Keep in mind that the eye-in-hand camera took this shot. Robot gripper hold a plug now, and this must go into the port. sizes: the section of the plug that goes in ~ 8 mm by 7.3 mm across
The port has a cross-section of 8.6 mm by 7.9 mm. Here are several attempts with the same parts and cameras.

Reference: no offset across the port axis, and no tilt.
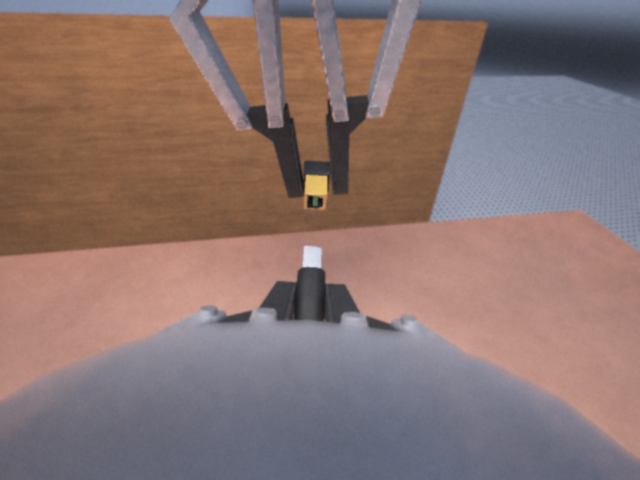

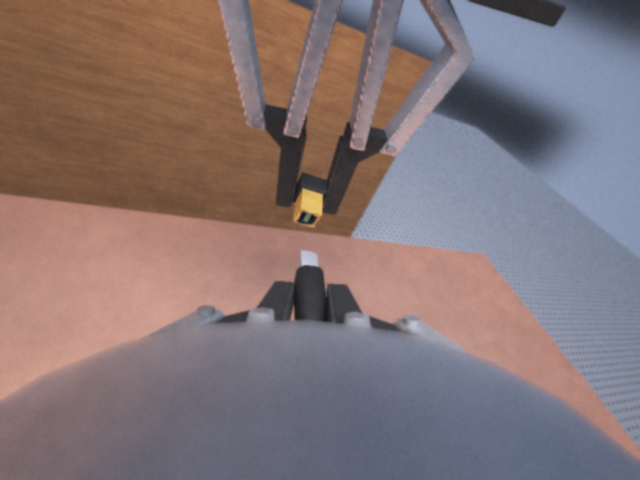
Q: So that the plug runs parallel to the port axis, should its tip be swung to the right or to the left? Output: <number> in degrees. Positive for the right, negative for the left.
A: 4

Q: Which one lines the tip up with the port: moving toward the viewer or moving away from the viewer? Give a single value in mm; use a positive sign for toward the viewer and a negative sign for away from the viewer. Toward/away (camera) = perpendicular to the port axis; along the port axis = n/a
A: 2.8

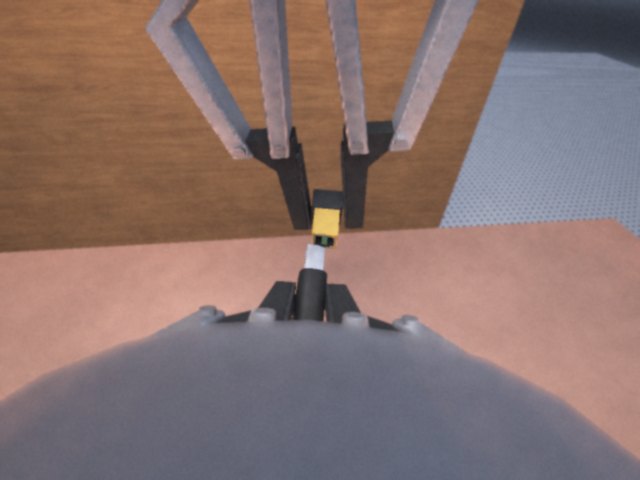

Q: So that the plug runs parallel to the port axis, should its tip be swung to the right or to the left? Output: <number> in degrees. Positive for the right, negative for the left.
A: 0

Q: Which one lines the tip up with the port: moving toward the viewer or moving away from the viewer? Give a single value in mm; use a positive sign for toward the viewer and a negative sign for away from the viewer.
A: 4.1

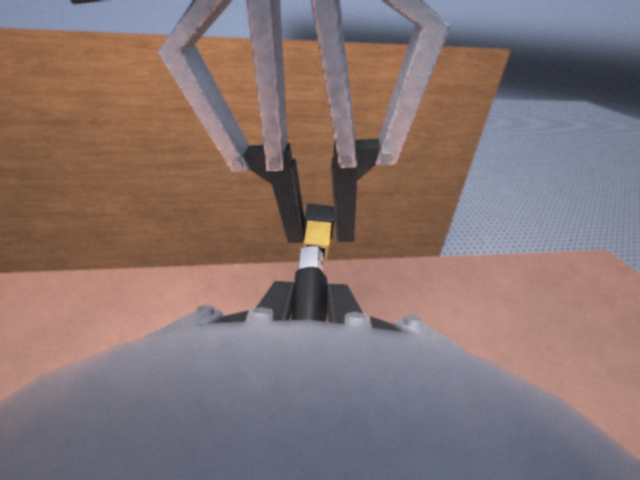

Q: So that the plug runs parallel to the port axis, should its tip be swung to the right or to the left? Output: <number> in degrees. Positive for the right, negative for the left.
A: 4

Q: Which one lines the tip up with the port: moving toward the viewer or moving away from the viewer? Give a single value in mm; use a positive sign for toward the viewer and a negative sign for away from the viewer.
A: -0.8

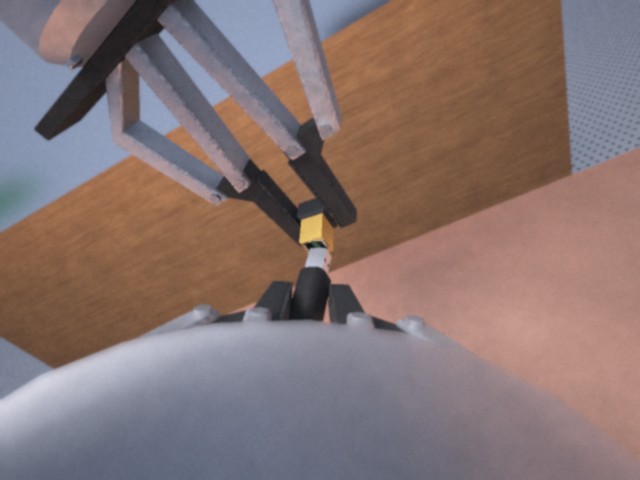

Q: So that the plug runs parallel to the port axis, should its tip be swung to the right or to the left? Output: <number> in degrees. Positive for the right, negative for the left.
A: -9

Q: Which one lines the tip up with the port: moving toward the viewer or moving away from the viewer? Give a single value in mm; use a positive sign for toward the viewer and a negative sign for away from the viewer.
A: 3.0

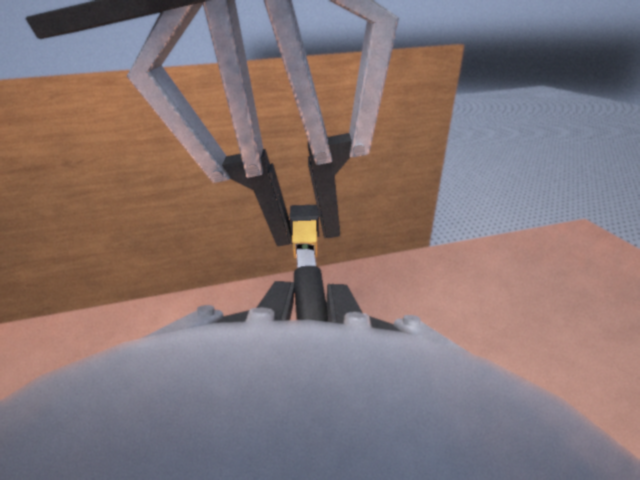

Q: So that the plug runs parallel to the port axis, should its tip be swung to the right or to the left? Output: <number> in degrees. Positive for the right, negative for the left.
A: 4

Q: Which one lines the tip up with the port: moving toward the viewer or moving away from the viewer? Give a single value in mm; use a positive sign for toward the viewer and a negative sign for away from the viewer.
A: 0.1
